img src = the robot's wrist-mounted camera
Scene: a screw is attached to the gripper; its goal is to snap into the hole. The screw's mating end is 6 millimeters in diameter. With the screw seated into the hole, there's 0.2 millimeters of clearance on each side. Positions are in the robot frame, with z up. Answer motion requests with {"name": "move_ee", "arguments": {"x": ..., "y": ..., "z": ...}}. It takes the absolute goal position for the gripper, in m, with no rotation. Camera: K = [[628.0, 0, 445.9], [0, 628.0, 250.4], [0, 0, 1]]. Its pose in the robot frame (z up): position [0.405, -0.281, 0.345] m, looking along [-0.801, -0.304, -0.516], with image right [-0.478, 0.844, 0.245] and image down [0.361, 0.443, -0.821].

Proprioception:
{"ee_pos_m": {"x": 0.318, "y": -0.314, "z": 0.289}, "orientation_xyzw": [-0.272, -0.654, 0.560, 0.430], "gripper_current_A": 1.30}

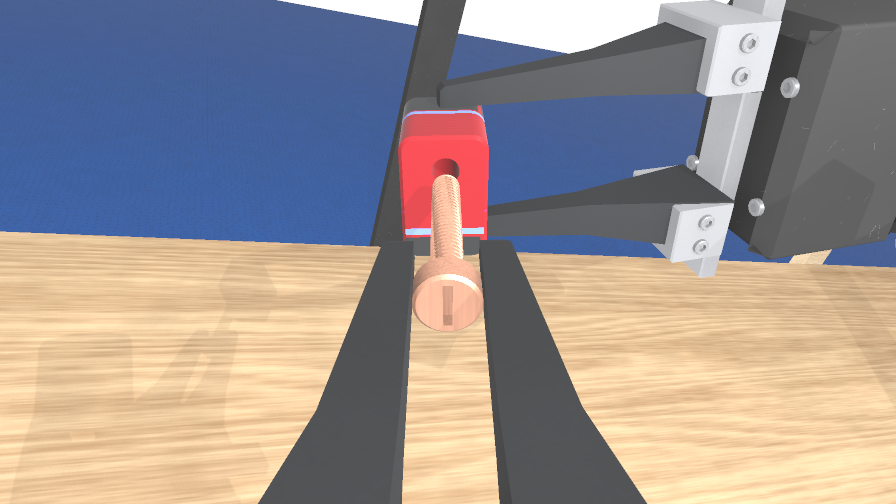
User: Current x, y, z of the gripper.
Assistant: {"x": 0.318, "y": -0.314, "z": 0.289}
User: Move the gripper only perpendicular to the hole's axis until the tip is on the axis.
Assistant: {"name": "move_ee", "arguments": {"x": 0.318, "y": -0.314, "z": 0.289}}
